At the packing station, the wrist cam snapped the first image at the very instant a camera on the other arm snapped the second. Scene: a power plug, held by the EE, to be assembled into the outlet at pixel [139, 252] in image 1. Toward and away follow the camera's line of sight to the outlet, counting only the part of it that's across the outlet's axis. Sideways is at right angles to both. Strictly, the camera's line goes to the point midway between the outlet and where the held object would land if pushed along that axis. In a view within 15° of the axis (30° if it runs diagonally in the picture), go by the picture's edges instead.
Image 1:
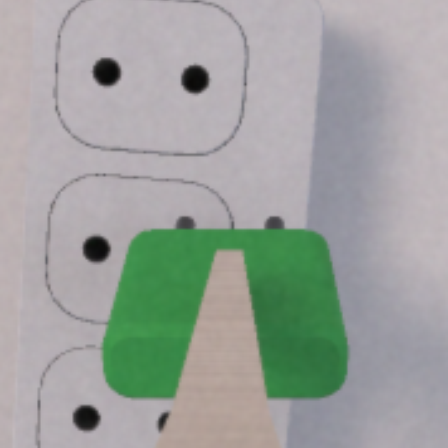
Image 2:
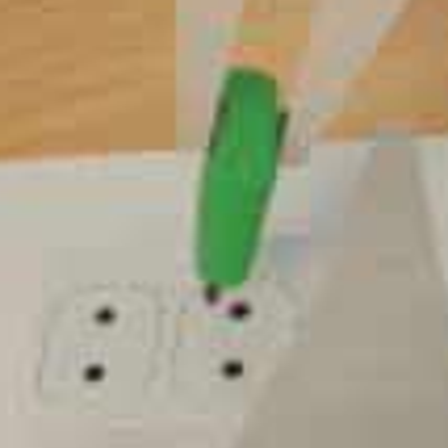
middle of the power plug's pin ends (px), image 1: [230, 224]

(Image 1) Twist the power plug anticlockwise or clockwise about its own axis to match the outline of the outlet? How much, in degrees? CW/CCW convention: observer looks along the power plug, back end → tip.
4.6° clockwise

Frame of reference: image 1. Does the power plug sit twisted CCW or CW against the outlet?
It sits twisted 4.6° CCW.
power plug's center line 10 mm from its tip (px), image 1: [229, 243]

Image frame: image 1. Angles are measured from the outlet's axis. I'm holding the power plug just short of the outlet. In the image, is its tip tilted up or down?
Up

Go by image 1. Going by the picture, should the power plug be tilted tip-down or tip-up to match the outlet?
tip-down
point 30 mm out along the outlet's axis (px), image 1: [123, 263]
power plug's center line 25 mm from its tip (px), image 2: [226, 211]
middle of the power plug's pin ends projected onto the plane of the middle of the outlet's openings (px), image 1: [230, 223]

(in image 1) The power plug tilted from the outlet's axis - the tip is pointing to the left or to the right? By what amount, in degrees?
0.6° right

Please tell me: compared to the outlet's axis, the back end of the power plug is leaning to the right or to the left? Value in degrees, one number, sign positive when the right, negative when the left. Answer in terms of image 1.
-0.6
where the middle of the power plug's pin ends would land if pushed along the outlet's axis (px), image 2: [214, 283]

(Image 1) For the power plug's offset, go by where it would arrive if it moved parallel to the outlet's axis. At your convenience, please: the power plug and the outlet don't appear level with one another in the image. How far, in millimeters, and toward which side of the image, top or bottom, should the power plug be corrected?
Toward the bottom, 6 mm

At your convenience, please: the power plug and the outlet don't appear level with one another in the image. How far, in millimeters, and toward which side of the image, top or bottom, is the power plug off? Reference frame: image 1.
Toward the top, 6 mm
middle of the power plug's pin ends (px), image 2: [211, 271]
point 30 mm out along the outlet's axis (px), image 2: [214, 268]

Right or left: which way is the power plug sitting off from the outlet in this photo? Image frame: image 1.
right

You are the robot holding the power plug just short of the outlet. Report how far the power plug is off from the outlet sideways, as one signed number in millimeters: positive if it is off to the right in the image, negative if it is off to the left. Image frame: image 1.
+20 mm
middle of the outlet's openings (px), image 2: [236, 339]
